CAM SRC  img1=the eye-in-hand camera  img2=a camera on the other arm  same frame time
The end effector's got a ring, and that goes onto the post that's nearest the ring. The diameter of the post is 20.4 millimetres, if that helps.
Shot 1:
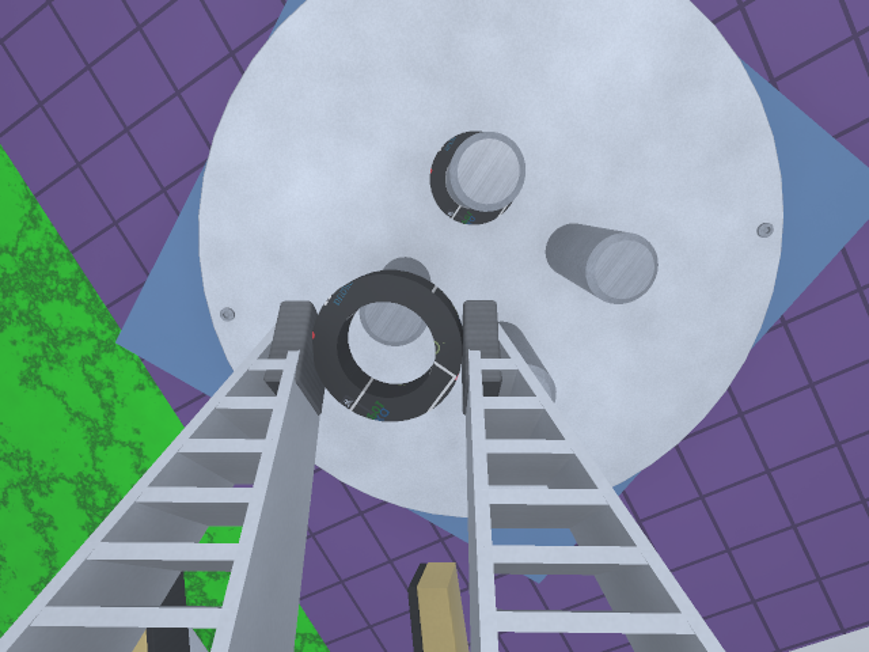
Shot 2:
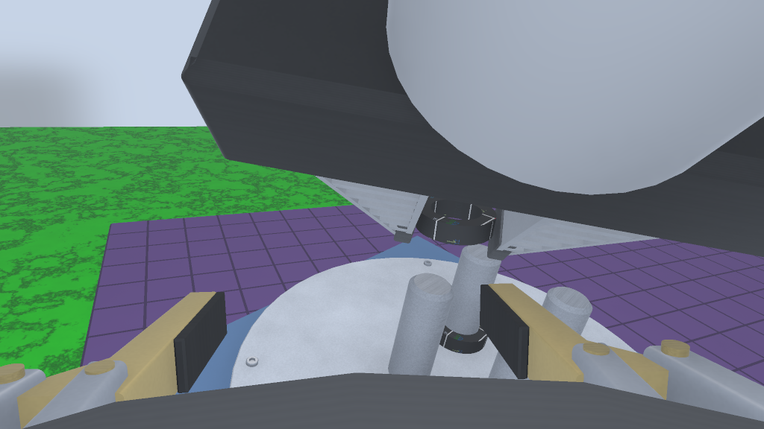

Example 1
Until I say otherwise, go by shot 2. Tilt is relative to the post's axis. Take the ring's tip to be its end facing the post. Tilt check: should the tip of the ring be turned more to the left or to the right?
left
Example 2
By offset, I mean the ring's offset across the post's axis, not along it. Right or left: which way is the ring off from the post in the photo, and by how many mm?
Right, 2.2 mm
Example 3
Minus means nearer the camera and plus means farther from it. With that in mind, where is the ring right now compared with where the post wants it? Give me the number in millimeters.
+1.4 mm
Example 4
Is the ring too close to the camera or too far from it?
Too far
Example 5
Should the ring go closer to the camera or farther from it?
Closer
